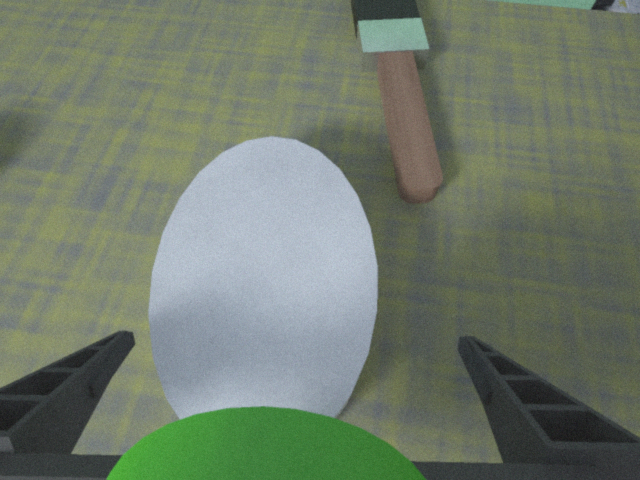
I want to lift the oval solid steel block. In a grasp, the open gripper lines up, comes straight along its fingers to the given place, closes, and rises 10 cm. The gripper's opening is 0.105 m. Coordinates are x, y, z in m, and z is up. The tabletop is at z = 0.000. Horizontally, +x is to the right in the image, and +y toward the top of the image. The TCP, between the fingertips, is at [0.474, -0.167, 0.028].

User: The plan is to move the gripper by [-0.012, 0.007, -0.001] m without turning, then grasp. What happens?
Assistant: It slips out of the fingers as they lift.
